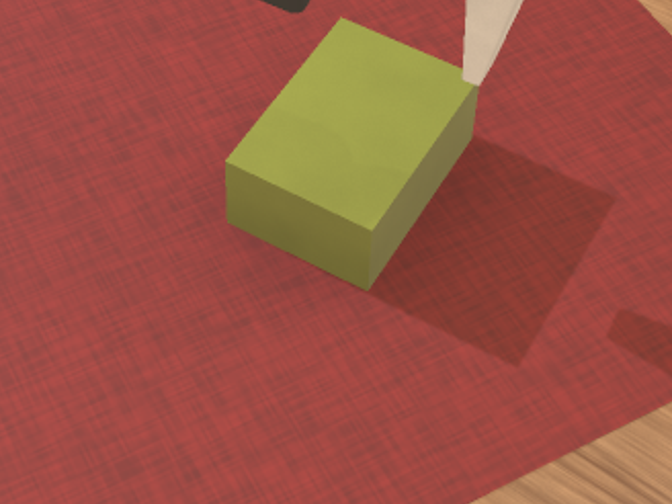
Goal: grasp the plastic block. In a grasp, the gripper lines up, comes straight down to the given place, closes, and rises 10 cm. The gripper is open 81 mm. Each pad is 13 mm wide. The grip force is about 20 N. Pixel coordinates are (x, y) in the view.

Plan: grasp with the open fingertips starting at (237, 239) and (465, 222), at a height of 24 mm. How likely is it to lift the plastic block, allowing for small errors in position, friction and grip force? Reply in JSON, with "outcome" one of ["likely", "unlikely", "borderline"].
{"outcome": "unlikely"}
